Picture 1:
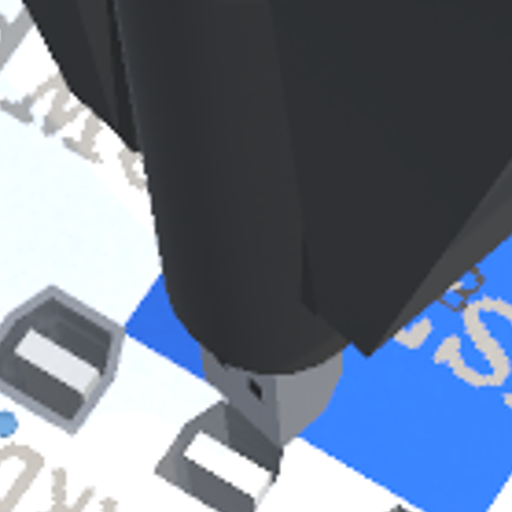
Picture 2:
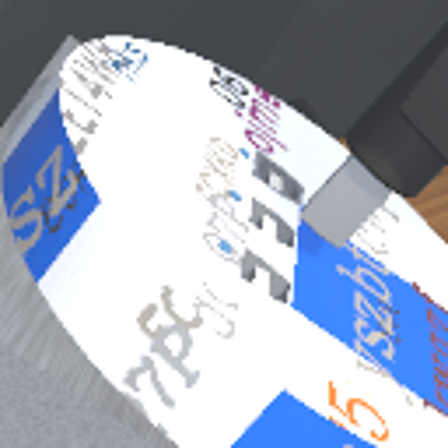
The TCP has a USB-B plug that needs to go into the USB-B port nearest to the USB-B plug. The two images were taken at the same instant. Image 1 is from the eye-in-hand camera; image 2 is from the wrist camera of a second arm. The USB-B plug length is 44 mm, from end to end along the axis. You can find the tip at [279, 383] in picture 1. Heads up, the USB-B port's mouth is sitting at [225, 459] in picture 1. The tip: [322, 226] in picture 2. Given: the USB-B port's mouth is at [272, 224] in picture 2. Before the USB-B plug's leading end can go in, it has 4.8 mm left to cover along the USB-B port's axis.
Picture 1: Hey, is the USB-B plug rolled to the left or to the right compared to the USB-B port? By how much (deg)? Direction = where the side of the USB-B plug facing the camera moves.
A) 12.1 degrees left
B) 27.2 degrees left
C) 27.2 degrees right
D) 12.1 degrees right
A

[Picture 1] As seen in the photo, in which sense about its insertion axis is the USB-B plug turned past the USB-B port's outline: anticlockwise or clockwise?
clockwise

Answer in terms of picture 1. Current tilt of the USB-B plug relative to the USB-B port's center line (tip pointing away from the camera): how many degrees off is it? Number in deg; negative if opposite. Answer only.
-2.5

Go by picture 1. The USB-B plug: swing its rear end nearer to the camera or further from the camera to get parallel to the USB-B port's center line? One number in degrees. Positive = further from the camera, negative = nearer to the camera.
-2.5

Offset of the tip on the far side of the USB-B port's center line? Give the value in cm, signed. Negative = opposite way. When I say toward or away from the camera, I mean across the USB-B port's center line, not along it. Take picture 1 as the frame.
0.3

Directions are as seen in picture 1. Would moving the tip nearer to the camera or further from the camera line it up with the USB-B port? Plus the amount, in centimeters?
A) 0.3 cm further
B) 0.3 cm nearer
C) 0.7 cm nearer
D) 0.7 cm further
B
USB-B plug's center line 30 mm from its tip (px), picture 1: [254, 90]
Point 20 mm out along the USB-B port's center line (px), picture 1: [201, 313]
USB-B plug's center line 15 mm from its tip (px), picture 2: [394, 148]
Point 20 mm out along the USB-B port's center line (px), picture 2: [362, 118]
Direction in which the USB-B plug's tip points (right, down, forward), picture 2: [-0.64, 0.70, 0.32]
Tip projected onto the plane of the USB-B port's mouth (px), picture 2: [301, 250]
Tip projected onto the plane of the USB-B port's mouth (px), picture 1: [282, 415]
